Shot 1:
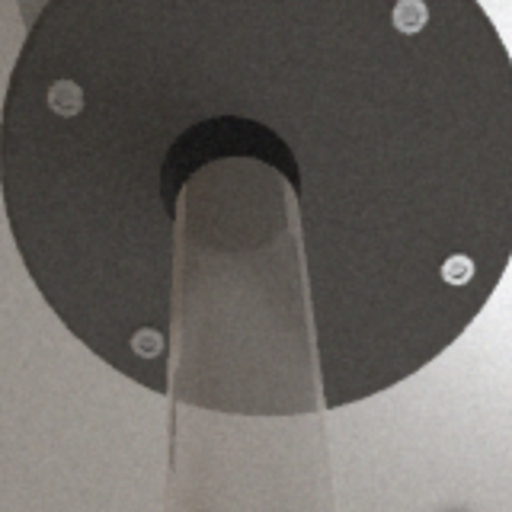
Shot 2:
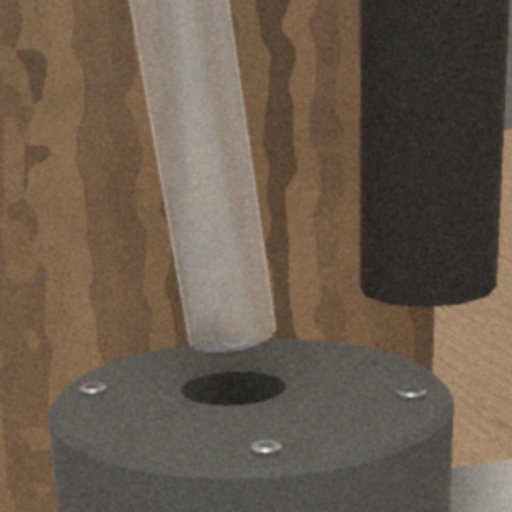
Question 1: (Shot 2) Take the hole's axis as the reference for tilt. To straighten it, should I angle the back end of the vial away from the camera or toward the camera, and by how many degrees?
Away from the camera, 5 degrees

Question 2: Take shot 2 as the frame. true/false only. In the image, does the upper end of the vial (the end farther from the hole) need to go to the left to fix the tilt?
false

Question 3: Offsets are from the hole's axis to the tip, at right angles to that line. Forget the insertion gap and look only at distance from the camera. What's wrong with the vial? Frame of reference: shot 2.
Too close to the camera.

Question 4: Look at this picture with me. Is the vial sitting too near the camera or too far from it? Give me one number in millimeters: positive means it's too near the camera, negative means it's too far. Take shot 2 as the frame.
+1 mm

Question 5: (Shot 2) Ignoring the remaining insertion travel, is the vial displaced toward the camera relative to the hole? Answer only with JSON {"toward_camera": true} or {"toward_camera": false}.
{"toward_camera": true}
